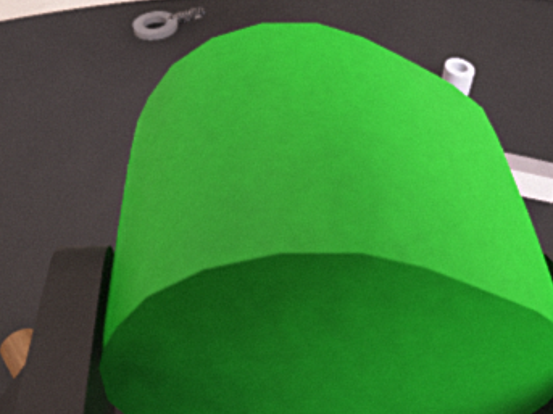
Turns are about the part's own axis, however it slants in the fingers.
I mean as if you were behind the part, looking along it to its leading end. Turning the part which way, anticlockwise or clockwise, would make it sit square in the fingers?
Anticlockwise
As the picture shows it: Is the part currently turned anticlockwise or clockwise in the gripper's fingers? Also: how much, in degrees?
Clockwise, 23 degrees
